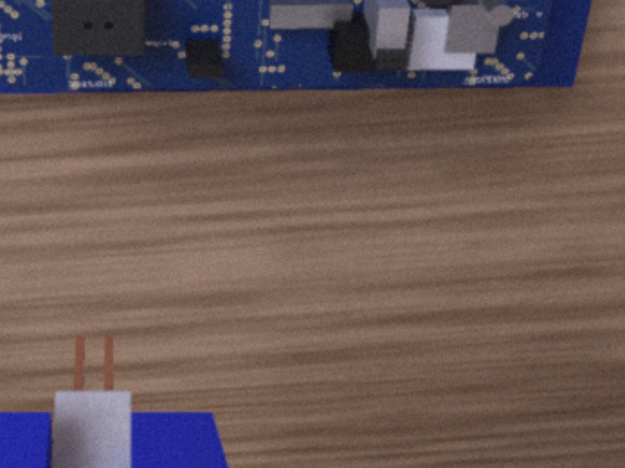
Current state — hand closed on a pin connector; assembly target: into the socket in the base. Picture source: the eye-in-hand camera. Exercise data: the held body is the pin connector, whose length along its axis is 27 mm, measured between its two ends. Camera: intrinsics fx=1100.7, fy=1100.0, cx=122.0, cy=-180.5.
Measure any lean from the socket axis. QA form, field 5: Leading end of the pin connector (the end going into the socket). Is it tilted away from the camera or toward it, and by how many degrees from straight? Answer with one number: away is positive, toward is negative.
-2.3°
